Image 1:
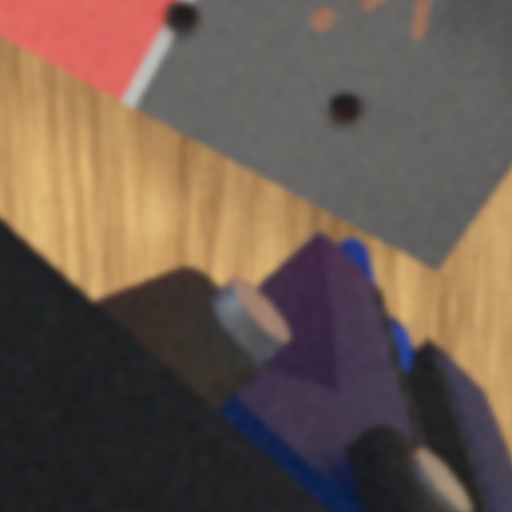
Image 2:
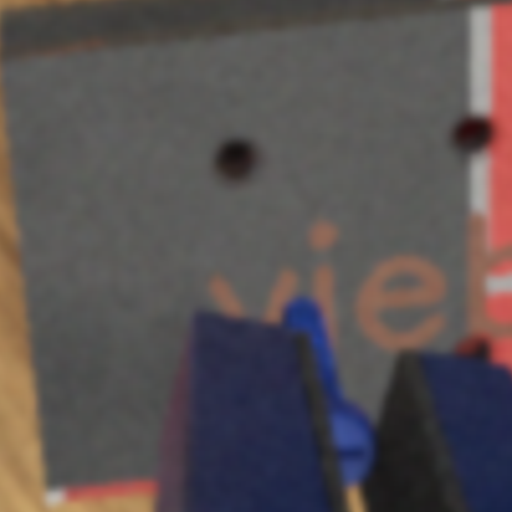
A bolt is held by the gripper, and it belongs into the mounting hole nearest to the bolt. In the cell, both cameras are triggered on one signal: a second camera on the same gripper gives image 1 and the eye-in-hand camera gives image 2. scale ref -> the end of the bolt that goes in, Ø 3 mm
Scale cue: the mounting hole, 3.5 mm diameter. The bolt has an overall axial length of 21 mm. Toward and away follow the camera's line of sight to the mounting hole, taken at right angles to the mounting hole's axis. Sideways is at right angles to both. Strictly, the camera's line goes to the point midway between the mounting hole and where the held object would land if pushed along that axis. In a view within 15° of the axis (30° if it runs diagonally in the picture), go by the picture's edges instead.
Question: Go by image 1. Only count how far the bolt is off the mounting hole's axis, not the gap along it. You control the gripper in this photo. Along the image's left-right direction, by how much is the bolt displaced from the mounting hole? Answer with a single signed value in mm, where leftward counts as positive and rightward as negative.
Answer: +0.8 mm
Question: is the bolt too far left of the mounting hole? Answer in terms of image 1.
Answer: yes
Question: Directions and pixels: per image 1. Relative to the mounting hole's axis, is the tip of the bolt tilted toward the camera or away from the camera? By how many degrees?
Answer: Can't tell exactly from this view: somewhere between 32° toward and 30° away. A closer look or another angle would help.
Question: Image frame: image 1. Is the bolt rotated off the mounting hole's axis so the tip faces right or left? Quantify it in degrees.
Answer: Can't tell exactly from this view: somewhere between 47° left and 11° right. I'd look again from closer, or from another side.
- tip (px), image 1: (350, 252)
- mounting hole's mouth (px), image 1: (344, 110)
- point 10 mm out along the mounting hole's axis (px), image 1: (347, 143)
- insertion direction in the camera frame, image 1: [0.09, -0.53, 0.84]
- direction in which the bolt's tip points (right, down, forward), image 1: [0.03, -0.52, 0.85]
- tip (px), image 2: (301, 315)
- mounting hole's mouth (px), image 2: (236, 162)
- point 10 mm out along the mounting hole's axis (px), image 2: (250, 200)
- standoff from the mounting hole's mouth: 36.7 mm
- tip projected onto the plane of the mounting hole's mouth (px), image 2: (241, 155)
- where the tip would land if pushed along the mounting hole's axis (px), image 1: (337, 113)
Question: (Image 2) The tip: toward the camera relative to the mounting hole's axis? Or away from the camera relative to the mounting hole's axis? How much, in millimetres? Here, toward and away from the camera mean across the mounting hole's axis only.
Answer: toward, 0.4 mm
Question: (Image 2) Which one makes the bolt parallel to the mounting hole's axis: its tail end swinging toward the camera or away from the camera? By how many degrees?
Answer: Can't tell exactly from this view: somewhere between 52° toward and 8° away. A closer look or another angle would help.
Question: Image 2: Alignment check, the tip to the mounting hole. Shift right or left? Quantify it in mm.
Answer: left, 0.6 mm
